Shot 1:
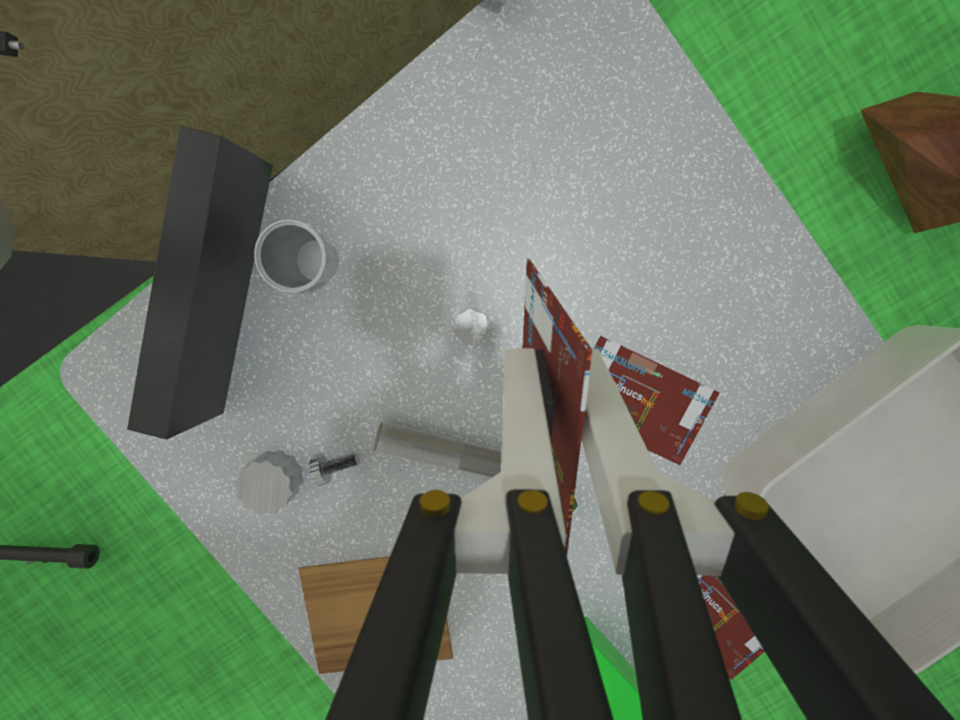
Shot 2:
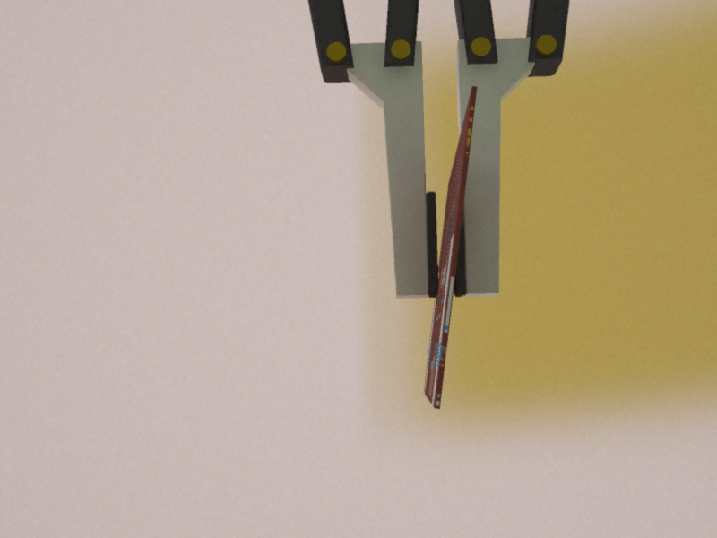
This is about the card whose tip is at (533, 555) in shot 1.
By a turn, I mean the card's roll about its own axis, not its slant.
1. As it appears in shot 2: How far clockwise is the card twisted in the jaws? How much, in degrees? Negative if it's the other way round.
8.4
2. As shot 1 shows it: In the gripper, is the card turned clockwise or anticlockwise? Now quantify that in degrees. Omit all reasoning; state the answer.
8.4° anticlockwise
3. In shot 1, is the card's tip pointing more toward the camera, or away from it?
Away
